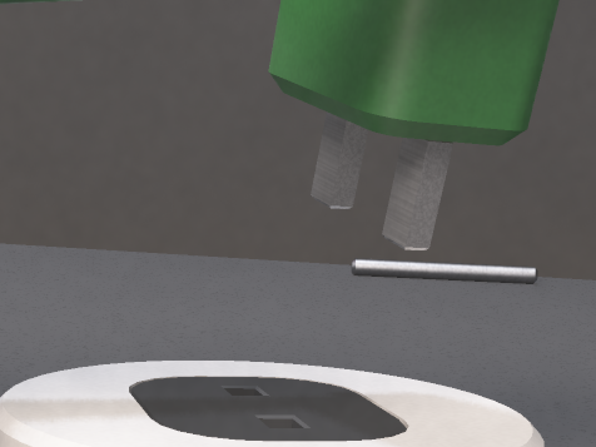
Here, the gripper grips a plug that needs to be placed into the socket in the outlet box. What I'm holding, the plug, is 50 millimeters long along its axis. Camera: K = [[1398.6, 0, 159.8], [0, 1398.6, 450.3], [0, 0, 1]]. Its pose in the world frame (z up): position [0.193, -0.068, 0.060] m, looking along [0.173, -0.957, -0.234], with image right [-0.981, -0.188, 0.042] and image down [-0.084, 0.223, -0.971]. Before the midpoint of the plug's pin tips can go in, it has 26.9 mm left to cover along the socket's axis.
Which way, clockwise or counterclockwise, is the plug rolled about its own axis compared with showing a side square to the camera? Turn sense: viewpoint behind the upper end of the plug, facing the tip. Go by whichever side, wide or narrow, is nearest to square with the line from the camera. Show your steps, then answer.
Across its tip, its midline runs from (354, 222) to (377, 224)
Square to the camera, that would run from (352, 221) to (379, 226)
So it's rolled about 32° counterclockwise
Answer: Counterclockwise
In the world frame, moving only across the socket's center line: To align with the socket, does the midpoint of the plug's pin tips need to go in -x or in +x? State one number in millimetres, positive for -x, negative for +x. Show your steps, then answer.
Move right ≈ -13.3 mm, along [-1.00, -0.07, 0.00]
Move away from the camera ≈ -5.8 mm, along [0.07, -1.00, 0.00]
x: -13.3 × -1.0 + -5.8 × 0.07 = 12.9 mm
Answer: -12.9
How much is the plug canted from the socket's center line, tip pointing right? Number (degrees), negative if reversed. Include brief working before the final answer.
Tip at (366, 223)
30 mm back along its center line: (410, 11)
If it were straight, that would be at (382, 9)
The difference has a component of 26.8 px right
At about 7.23 px/mm, that's 26.8 / 7.23 = 3.7 mm
Its upper end leans asin(3.7 / 30) = 7° that way, so its tip points left
Answer: -7
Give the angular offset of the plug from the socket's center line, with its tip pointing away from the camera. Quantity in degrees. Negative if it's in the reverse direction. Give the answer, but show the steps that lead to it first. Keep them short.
If it were straight, the plug would be seen about 86° from end-on
It's seen about 78° from end-on
Its upper end leans 86 - 78 = 8° towards the camera, so its tip points away from the camera
Answer: 8
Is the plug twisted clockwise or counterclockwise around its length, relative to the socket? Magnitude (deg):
Counterclockwise, 12°
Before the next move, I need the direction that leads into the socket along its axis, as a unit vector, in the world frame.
[0.00, 0.00, -1.00]
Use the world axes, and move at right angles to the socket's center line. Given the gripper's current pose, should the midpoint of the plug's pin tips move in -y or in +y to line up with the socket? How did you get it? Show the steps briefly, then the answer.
Move right ≈ -13.3 mm, along [-1.00, -0.07, 0.00]
Move away from the camera ≈ -5.8 mm, along [0.07, -1.00, 0.00]
y: -13.3 × -0.07 + -5.8 × -1.0 = 6.7 mm
Answer: +y
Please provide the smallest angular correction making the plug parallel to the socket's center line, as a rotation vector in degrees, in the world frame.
[8, 8, 0]
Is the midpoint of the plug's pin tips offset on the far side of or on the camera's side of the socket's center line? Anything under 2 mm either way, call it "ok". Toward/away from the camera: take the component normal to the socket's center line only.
Far side
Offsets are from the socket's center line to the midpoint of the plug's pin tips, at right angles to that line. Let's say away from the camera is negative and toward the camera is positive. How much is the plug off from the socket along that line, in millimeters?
-5.8 mm
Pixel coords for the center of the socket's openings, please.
(262, 405)
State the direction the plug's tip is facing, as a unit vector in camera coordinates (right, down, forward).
[-0.15, 0.91, 0.38]
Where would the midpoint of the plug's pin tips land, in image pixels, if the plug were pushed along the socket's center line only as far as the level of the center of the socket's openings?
(352, 403)
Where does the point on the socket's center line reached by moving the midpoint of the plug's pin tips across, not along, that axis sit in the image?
(273, 221)
